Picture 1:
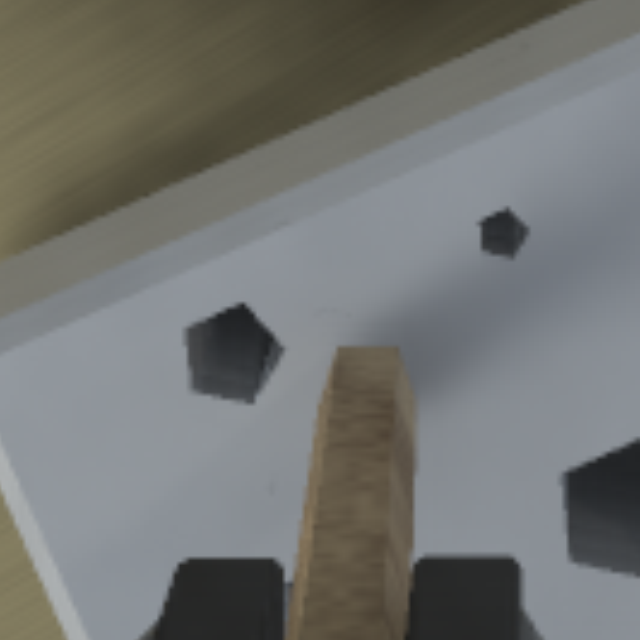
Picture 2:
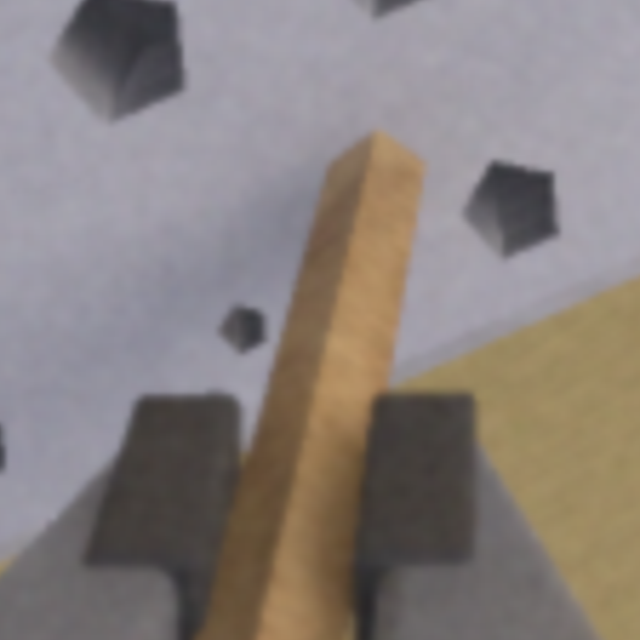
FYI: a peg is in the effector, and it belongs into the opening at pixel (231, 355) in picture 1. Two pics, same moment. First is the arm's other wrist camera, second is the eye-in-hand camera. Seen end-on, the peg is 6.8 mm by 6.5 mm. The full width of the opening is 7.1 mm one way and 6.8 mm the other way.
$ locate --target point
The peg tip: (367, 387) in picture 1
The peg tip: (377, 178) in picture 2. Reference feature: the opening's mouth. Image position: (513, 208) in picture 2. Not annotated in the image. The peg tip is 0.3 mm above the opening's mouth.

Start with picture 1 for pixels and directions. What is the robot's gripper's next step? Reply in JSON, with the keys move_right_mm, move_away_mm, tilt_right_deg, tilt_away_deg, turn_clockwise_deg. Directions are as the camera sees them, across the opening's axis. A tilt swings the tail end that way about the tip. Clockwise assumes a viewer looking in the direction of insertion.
{"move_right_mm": -9.7, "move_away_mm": 0.2, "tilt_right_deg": -1, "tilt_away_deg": 1, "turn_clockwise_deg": -24}
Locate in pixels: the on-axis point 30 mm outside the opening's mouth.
(177, 512)
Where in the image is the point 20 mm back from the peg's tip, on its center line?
(359, 484)
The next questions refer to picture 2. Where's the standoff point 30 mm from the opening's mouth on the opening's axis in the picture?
(517, 367)
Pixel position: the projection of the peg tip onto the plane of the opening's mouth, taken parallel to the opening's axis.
(378, 177)
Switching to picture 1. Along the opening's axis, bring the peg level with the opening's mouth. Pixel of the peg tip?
(368, 386)
